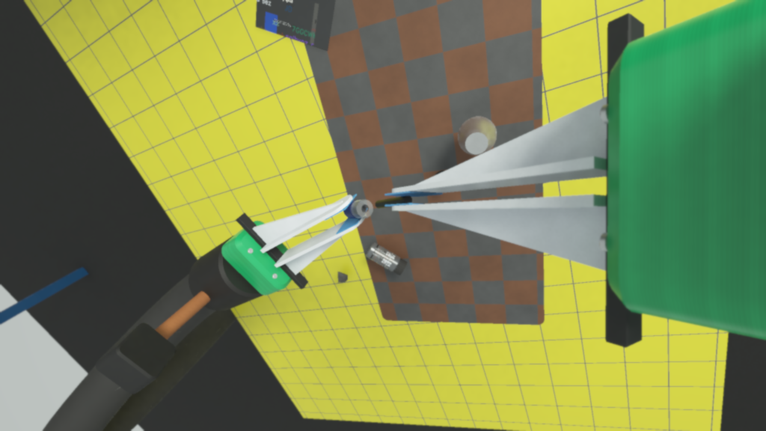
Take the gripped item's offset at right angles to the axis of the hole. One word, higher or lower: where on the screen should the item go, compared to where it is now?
lower
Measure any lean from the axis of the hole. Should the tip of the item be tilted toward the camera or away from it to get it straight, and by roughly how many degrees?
Toward the camera, 2°
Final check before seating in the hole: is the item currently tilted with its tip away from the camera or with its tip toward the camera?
It is tilted with its tip 2° away from the camera.
